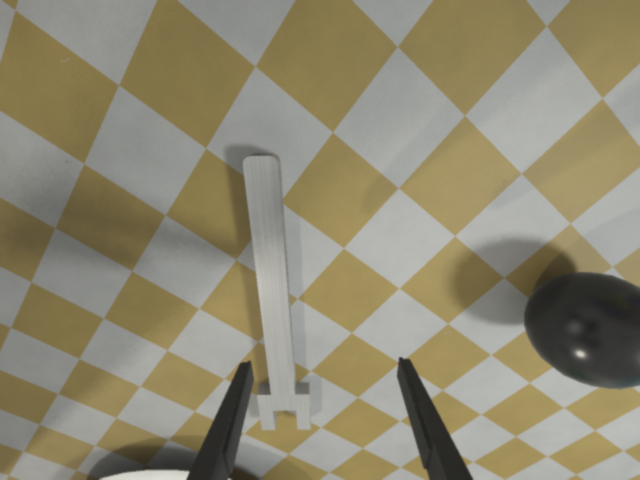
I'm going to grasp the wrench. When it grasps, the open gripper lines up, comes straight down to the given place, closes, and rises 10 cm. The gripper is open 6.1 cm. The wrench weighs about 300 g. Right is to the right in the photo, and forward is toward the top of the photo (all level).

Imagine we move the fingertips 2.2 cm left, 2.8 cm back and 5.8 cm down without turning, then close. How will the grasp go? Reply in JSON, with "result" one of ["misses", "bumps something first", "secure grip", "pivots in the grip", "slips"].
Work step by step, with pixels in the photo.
Open fingertips: (240, 327) and (335, 325)
Their height above the table: 0.4 cm
Way in: clear.
The fingers overlap it by 0.6 cm from their tips.
Width at the pads: 1.7 cm
Once gripped, the pads press on it head-on.
Weight: about 300 g
Center of mass: (278, 331), 0.3 cm horizontally from the middle of where it's gripped
The pads can hold that.
Answer: {"result": "secure grip"}

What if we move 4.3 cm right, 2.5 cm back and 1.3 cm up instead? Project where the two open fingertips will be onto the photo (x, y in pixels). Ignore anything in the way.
(356, 438) and (503, 435)

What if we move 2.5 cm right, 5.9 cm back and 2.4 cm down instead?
(314, 408) and (419, 405)

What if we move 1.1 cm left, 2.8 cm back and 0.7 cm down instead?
(238, 399) and (364, 396)

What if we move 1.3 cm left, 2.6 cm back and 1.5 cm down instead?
(238, 382) and (359, 379)
